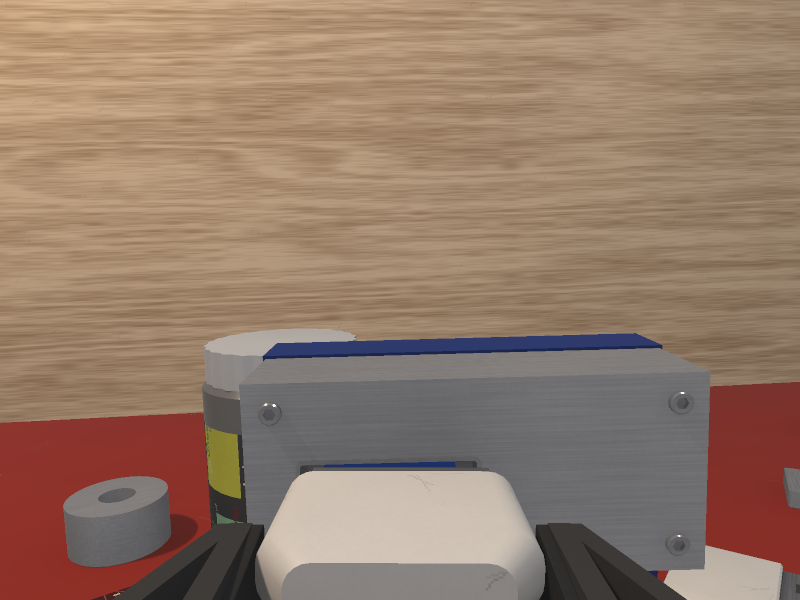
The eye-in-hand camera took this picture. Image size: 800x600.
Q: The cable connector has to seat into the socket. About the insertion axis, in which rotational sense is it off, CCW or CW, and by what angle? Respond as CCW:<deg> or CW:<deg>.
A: CW:2
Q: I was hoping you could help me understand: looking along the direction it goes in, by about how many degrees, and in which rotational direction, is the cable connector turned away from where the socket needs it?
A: 2° clockwise
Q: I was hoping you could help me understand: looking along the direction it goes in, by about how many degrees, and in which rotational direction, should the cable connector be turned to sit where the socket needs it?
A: 2° counterclockwise
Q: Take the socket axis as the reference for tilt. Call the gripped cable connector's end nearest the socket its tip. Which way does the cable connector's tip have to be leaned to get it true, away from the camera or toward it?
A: Toward
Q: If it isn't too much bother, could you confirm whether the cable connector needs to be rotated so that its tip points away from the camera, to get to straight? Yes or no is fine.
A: No
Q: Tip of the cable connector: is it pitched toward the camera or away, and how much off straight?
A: Away, 3°
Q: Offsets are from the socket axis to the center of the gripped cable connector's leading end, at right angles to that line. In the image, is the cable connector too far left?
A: No
